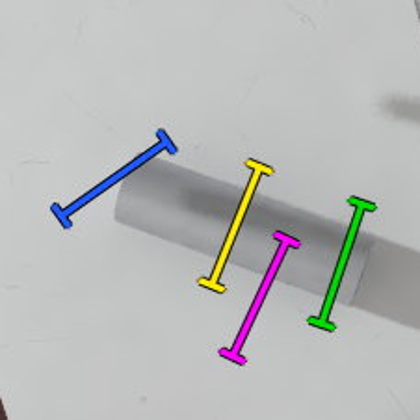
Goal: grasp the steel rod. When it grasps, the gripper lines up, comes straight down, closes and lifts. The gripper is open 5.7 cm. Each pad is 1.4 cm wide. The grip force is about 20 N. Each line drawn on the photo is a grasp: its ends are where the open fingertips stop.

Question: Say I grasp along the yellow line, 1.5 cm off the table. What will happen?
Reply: It's held firmly, and lifts cleanly.
